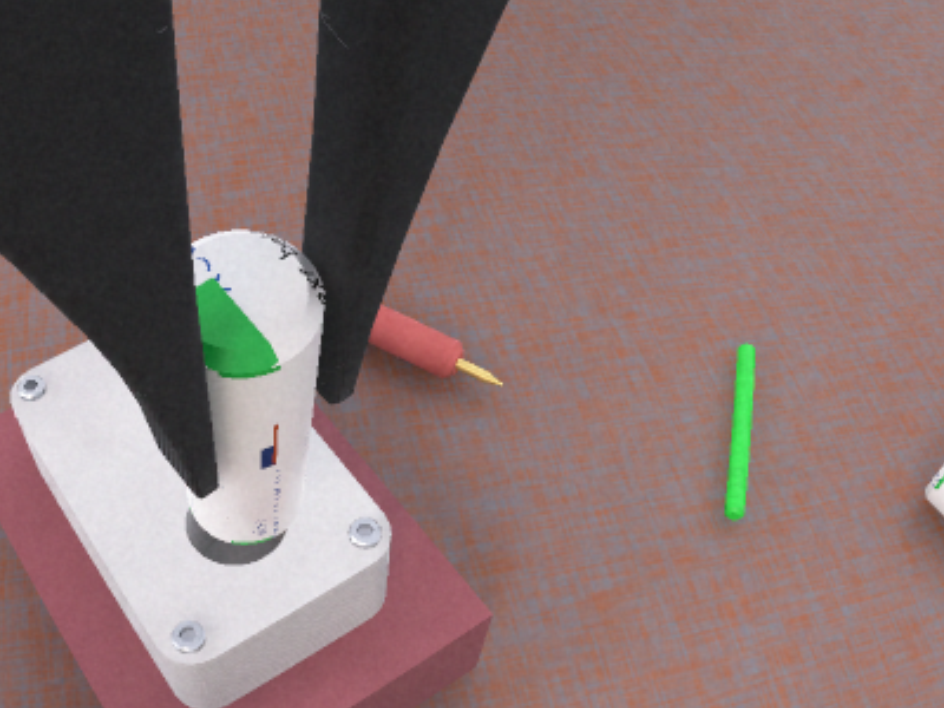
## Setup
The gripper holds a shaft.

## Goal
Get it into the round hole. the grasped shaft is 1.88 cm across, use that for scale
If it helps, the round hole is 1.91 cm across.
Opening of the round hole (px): (236, 519)
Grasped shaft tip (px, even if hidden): (245, 493)
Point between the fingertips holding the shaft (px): (257, 423)
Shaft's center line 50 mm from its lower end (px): (240, 339)
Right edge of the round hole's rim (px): (287, 511)
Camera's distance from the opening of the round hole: 18.7 cm
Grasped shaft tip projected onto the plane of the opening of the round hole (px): (254, 553)
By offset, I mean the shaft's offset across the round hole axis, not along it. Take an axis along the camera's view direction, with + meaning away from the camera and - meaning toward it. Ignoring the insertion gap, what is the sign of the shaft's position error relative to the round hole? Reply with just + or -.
-
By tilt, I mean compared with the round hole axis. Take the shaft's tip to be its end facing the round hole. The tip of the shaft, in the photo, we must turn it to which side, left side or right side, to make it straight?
right
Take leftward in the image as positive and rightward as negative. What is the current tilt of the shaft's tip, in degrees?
2°
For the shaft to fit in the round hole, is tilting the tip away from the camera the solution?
No
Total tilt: 12°
